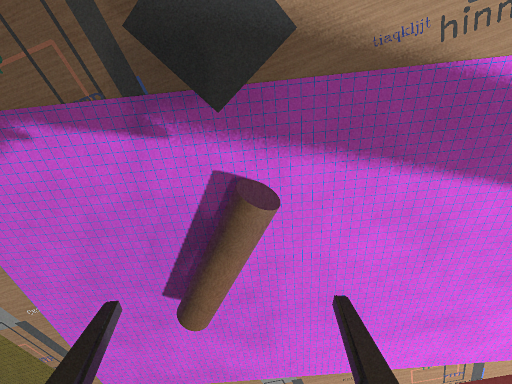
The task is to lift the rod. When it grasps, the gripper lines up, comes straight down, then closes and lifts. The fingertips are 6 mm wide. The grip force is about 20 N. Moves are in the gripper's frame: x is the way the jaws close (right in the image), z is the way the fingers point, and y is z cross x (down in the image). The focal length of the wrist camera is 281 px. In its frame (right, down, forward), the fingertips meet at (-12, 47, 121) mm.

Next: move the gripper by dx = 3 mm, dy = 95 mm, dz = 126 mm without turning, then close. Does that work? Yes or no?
Yes

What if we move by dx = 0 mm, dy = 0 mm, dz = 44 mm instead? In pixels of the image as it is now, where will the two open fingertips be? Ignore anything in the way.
(150, 234) and (312, 231)

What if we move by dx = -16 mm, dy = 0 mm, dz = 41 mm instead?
(119, 239) and (285, 236)

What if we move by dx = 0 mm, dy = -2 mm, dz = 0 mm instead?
(119, 301) and (333, 296)

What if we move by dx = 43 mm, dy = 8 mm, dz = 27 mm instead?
(227, 267) and (397, 263)
